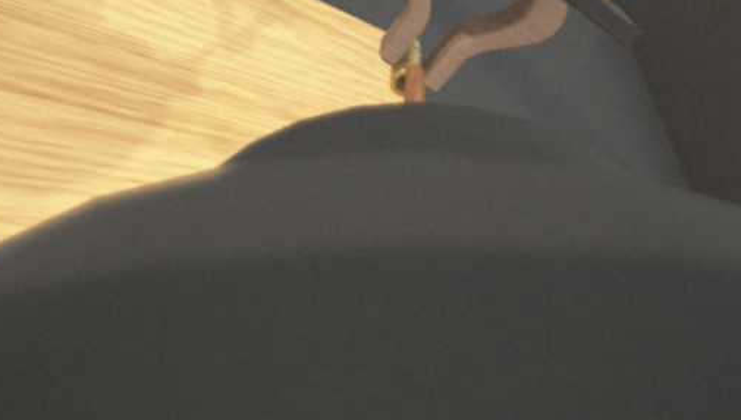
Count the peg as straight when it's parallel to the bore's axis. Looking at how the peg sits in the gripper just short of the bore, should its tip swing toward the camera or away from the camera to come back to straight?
Its tip should swing 5° toward the camera.

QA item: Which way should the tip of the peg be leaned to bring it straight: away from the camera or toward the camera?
The tip should be leaned 5° toward the camera.

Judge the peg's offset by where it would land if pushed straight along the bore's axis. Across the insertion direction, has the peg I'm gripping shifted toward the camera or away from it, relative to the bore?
It has shifted toward the camera.

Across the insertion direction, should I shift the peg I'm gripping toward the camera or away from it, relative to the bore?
I should shift it away from the camera.

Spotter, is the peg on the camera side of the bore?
Yes

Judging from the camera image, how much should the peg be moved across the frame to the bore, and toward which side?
3 mm toward the left
